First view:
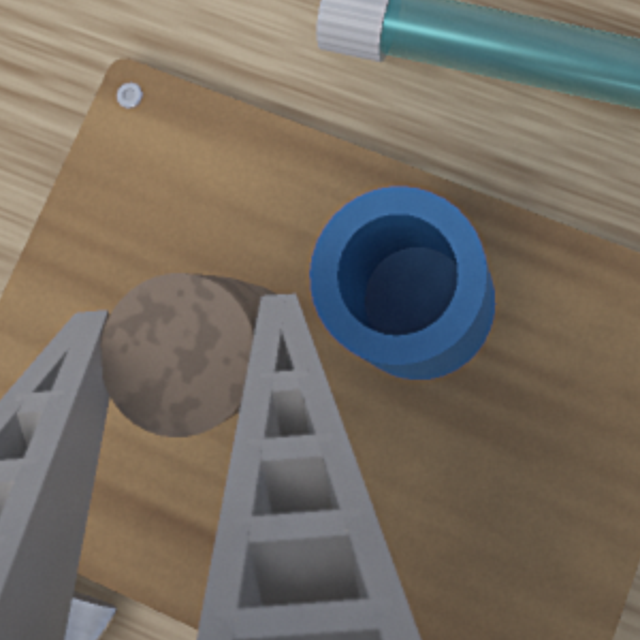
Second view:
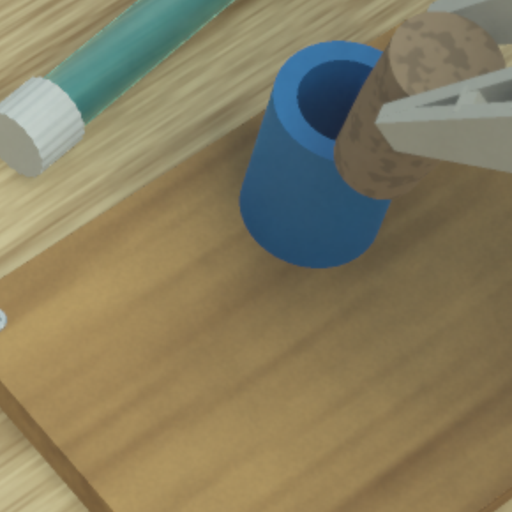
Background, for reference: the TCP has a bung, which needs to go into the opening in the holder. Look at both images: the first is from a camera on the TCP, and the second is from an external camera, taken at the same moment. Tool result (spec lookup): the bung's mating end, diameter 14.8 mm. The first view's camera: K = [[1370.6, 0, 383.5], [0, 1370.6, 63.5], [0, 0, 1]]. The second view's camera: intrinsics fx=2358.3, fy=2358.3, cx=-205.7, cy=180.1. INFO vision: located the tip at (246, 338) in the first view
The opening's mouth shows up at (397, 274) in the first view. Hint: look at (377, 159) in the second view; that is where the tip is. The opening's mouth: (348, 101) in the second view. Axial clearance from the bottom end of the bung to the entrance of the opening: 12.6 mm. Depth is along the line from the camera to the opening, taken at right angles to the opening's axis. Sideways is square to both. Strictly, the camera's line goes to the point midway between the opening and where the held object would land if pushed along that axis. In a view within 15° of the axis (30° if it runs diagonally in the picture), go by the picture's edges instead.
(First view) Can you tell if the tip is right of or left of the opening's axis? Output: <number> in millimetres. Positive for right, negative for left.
-16
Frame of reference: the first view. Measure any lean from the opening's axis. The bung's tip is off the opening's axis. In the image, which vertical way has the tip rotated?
Up
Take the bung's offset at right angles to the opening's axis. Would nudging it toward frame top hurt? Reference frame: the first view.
No
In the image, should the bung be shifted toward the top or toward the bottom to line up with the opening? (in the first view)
Toward the top
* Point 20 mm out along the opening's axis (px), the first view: (378, 249)
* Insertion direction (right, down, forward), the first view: [0.12, 0.28, 0.95]
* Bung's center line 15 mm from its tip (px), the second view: (414, 108)
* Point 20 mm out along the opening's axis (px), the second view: (378, 20)
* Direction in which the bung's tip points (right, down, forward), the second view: [-0.12, 0.45, 0.89]
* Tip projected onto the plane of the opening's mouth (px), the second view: (358, 207)
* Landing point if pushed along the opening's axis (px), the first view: (267, 347)
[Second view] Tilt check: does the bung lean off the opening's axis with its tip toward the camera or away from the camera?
Away
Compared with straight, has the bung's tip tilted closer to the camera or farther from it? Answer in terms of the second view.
Farther from the camera.
